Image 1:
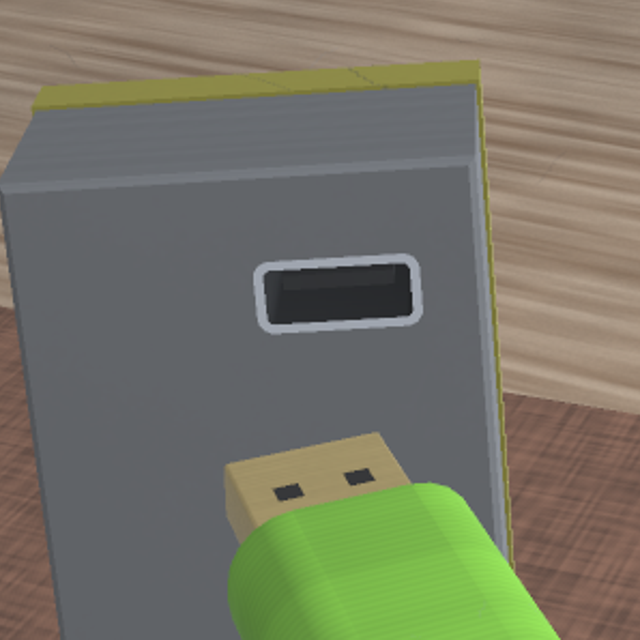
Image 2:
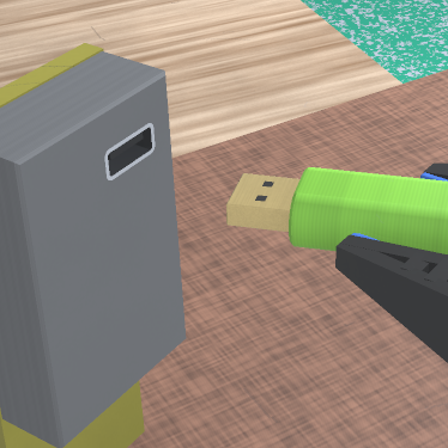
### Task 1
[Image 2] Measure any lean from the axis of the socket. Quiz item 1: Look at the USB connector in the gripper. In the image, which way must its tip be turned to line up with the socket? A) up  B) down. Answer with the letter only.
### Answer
A

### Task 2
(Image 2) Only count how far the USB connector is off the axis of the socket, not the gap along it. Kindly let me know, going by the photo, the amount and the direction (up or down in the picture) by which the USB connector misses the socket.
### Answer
Down, 1.7 mm

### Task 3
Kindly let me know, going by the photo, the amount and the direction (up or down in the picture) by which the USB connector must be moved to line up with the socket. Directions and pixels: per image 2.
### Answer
Up, 1.7 mm

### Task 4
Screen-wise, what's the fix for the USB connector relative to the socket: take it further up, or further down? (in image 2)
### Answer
Take it further up on the screen.

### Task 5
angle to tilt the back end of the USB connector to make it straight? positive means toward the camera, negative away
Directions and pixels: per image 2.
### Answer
+16°

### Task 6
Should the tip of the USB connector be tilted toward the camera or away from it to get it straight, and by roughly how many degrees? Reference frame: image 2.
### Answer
Away from the camera, 16°

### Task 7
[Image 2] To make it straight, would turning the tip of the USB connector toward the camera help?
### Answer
No
